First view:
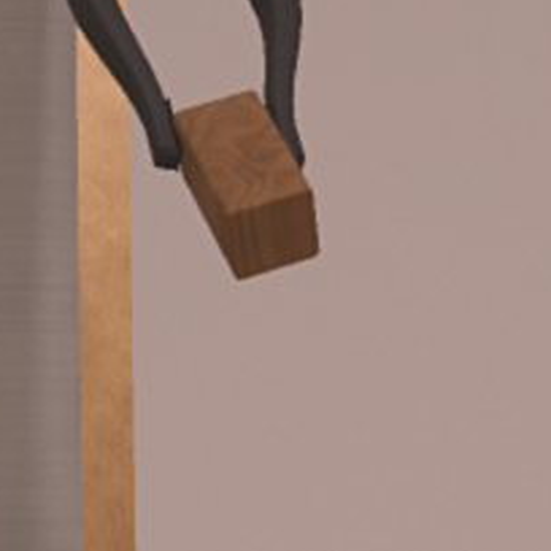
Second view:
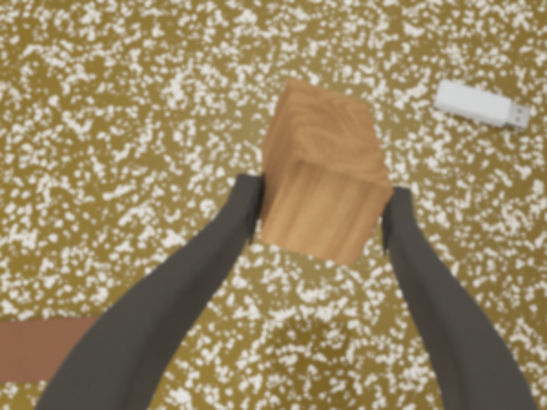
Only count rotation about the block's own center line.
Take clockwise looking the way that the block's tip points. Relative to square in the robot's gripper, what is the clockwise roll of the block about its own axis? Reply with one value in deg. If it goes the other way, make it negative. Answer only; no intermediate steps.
19
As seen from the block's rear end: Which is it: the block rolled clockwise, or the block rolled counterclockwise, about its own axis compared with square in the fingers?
clockwise
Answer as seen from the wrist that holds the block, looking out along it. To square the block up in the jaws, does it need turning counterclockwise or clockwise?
counterclockwise
